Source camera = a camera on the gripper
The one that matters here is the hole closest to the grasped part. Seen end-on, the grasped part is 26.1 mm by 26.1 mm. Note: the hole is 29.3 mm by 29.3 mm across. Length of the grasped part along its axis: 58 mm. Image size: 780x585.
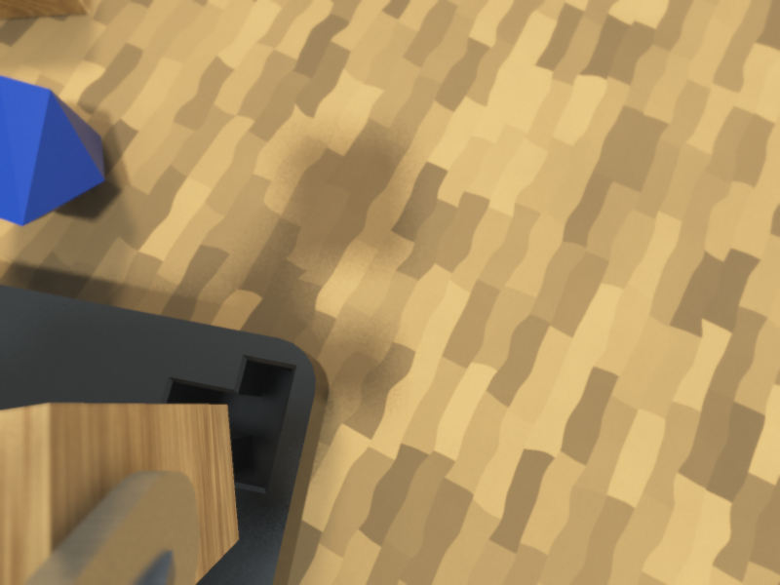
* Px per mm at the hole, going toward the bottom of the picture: 4.1
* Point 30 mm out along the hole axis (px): (167, 417)
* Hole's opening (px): (220, 415)
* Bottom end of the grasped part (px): (166, 481)
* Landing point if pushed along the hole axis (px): (206, 468)
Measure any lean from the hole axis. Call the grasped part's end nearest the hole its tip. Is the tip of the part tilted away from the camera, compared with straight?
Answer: Yes
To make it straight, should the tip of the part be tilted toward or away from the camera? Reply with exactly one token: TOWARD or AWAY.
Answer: TOWARD
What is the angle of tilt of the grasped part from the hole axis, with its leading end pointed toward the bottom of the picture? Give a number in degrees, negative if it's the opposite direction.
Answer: -1
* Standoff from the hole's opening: 21.6 mm
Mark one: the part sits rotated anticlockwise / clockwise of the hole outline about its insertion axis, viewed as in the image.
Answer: anticlockwise
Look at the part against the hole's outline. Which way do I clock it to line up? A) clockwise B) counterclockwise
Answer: A
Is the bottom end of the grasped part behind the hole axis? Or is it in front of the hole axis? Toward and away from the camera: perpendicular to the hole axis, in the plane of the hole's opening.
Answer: Behind
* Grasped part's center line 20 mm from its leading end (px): (116, 500)
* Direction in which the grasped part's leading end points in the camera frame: [-0.04, 0.23, 0.97]
